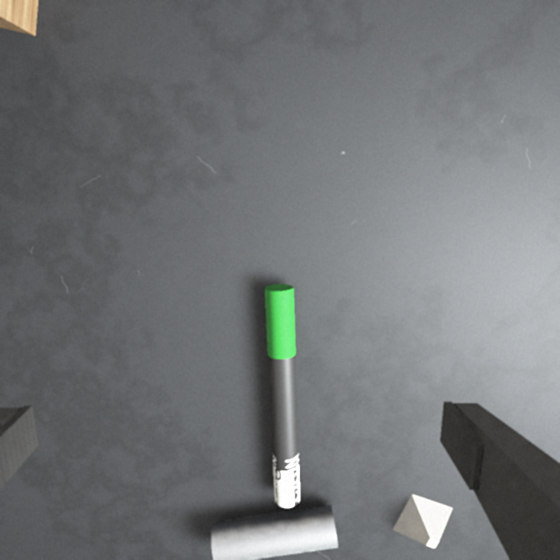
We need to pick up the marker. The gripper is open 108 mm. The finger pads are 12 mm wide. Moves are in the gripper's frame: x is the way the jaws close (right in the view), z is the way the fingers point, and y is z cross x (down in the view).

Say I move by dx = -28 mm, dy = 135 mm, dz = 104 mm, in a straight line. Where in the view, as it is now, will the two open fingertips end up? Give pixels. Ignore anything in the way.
(114, 536) and (305, 534)

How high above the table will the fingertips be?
42 mm

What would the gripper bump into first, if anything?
Nothing
